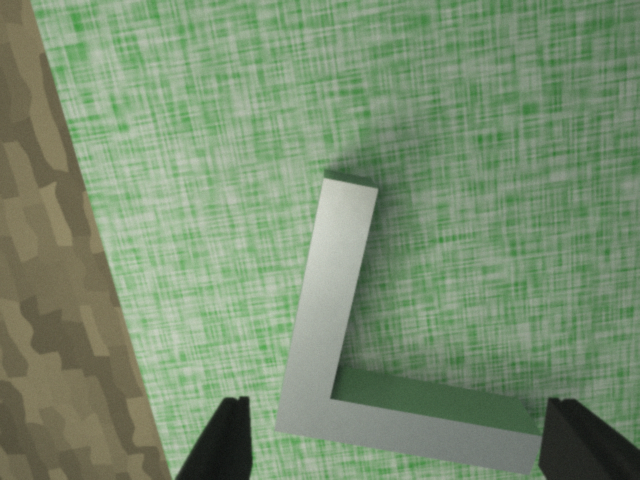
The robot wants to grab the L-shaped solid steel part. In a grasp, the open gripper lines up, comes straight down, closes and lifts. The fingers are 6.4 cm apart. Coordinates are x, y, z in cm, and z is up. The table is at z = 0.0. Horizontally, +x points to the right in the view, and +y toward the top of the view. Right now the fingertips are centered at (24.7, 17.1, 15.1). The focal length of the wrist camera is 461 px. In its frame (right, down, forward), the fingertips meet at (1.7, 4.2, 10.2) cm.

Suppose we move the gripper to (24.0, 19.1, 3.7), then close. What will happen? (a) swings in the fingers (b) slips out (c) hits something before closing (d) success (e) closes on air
e

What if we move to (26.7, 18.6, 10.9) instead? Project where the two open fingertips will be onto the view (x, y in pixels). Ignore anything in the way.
(337, 292) and (552, 292)

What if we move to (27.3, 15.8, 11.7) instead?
(357, 392) and (573, 392)

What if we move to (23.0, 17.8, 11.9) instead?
(209, 330) and (434, 331)
